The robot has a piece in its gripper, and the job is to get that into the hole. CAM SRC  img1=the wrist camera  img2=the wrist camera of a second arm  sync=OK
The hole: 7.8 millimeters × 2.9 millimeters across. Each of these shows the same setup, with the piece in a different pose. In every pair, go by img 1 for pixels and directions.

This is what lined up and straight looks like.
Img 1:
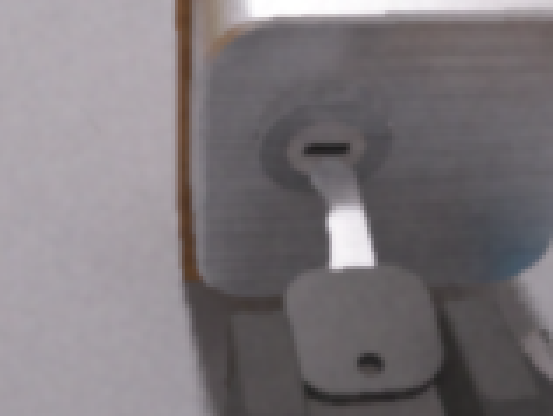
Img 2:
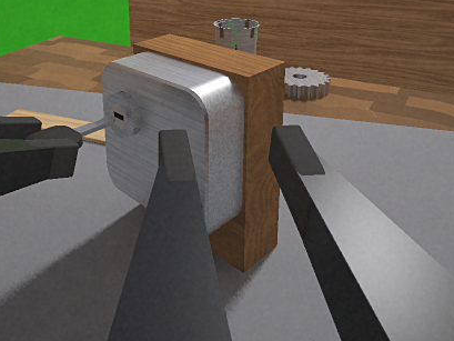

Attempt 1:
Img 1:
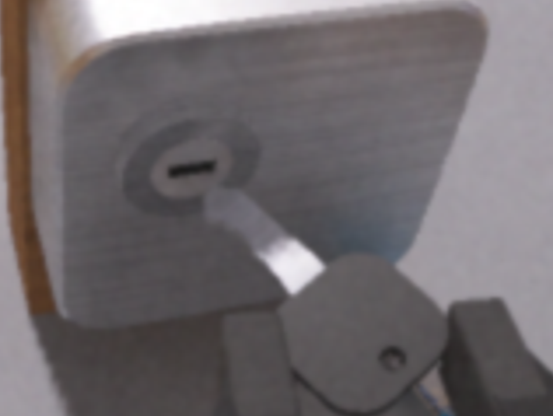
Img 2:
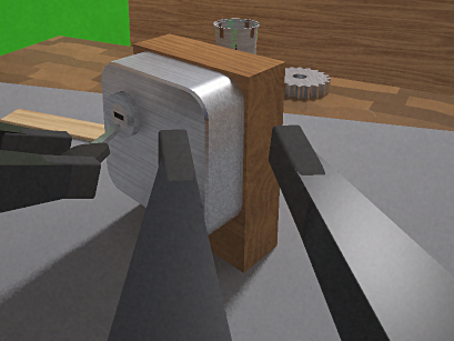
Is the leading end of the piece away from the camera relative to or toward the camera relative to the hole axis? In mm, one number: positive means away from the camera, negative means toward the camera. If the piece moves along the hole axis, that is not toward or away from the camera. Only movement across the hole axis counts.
4.1

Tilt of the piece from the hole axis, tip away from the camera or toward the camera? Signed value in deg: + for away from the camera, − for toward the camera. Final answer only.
-8

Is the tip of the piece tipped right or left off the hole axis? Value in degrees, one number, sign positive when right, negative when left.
-23

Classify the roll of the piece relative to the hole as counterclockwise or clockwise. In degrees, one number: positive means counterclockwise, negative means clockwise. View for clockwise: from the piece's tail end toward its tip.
15

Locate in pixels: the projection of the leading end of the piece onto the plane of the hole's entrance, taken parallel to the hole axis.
(204, 181)

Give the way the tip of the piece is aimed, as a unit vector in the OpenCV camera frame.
[-0.63, -0.56, 0.54]
